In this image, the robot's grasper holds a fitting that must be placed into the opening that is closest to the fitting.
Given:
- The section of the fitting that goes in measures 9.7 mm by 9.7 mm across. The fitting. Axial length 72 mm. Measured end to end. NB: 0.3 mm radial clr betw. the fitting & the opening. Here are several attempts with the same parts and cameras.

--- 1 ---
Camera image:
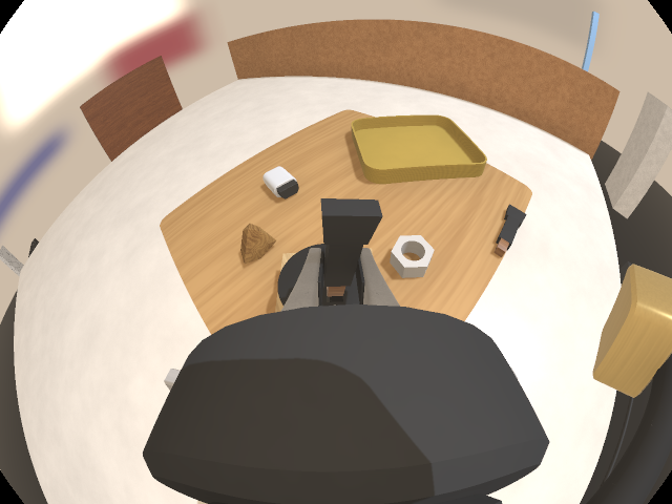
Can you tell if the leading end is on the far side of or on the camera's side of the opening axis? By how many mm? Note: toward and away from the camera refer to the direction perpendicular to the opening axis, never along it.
1.7 mm to the far side
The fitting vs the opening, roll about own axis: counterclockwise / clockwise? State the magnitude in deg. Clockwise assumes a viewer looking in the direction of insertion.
4.9° counterclockwise
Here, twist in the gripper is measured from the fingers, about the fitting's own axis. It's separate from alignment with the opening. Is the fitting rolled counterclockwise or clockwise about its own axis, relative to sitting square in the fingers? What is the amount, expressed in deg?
4.9° counterclockwise
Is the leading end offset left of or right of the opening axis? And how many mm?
0.5 mm right
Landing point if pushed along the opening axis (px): (335, 292)

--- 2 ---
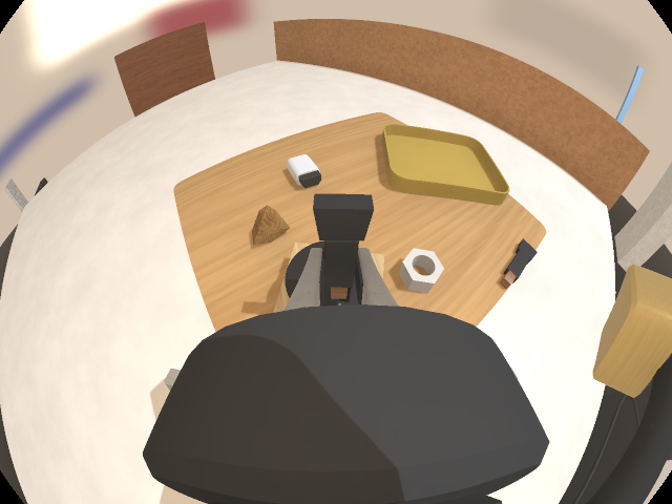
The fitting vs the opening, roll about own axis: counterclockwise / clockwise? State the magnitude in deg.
9.4° counterclockwise
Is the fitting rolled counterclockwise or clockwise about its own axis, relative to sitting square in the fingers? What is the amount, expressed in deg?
0.0°
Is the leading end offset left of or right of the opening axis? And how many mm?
2.2 mm left
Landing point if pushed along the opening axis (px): (338, 293)

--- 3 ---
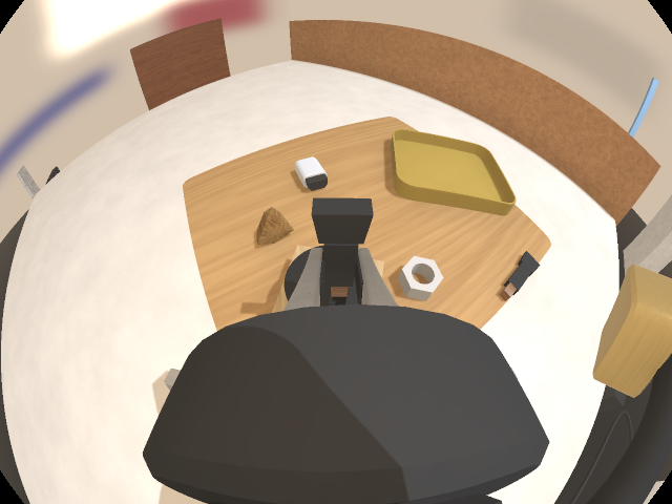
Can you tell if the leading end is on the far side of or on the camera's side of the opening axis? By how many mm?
2.7 mm to the far side
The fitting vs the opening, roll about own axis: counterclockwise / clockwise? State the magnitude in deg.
12.8° counterclockwise
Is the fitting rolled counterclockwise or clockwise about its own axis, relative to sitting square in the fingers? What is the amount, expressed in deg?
0.0°
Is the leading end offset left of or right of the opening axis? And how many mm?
0.1 mm right
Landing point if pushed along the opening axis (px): (338, 294)

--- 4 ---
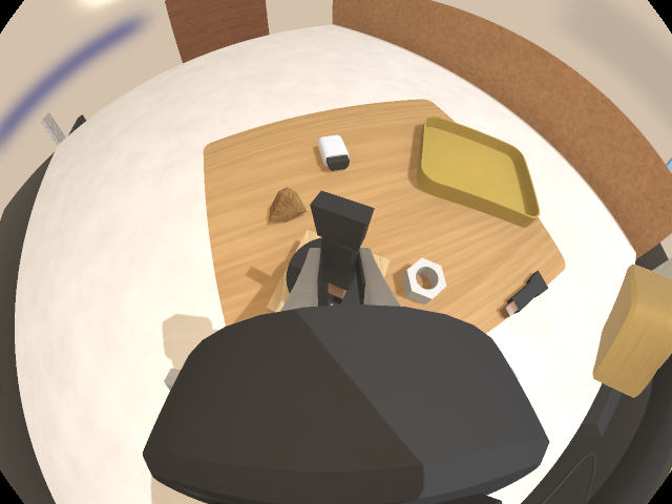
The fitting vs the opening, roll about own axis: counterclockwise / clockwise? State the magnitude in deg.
3.8° clockwise
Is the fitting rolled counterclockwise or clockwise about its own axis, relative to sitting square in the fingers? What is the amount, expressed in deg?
25.7° clockwise
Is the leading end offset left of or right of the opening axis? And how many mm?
1.4 mm right
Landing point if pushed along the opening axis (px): (338, 294)

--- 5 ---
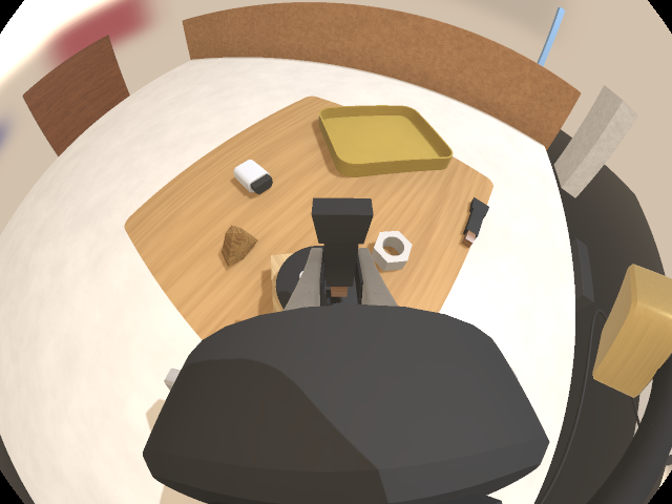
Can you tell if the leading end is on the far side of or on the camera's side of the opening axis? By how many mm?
0.8 mm to the camera's side
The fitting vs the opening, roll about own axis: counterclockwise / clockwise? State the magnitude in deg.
9.0° clockwise
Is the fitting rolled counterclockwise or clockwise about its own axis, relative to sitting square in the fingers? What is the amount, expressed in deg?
0.0°
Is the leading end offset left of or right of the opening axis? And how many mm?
2.6 mm right
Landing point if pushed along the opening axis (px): (337, 297)
